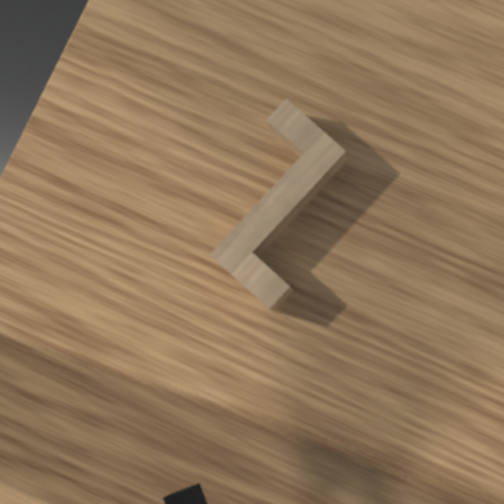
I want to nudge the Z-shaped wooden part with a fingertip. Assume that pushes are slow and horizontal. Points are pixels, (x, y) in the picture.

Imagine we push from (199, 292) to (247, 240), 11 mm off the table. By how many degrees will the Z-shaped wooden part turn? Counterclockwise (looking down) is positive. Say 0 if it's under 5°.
0
